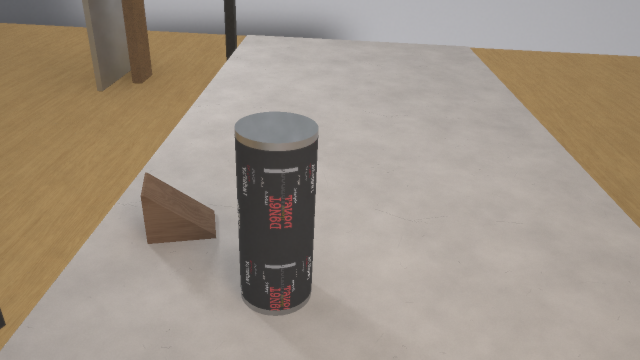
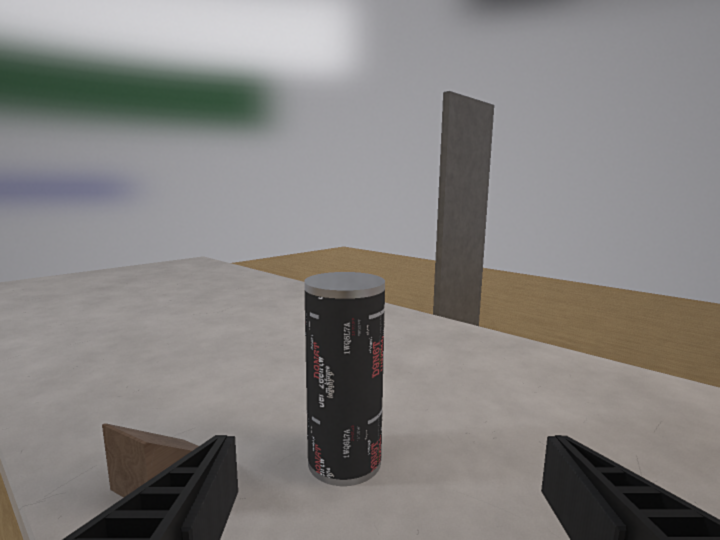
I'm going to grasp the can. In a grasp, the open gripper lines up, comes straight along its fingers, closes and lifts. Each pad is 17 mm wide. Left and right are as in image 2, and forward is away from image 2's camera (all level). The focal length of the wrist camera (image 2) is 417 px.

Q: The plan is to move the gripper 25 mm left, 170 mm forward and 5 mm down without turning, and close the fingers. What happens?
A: It's held firmly, and lifts cleanly.

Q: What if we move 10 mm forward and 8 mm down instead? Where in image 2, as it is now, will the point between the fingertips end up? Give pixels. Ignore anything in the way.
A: [387, 463]

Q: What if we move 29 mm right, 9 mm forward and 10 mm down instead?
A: [487, 475]

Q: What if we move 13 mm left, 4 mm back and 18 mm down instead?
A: [341, 534]

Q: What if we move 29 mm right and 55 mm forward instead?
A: [454, 372]

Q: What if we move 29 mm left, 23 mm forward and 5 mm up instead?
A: [295, 399]

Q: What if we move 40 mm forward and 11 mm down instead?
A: [382, 416]

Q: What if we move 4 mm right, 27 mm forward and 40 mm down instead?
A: [393, 514]

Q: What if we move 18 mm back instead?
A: [397, 518]
